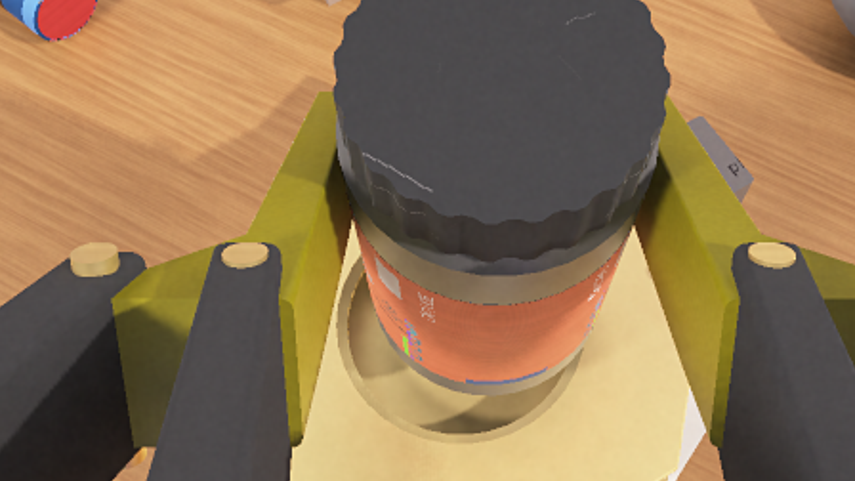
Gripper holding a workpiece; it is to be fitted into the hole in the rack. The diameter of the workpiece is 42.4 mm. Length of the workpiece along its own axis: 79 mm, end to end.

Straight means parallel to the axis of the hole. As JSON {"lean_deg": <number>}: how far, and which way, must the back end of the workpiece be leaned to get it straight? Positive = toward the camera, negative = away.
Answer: {"lean_deg": -2}

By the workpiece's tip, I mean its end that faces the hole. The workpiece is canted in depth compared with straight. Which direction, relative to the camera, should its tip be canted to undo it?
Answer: Toward the camera

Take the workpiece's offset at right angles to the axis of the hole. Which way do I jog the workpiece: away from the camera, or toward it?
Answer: toward

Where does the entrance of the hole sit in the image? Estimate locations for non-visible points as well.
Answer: [460, 318]

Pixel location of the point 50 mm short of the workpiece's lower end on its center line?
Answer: [494, 171]

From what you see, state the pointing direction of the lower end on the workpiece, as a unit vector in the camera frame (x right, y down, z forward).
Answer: [0.00, 0.44, 0.90]

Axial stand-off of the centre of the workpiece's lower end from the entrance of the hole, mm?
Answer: 11.6 mm

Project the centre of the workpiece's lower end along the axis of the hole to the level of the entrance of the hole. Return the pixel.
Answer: [485, 306]
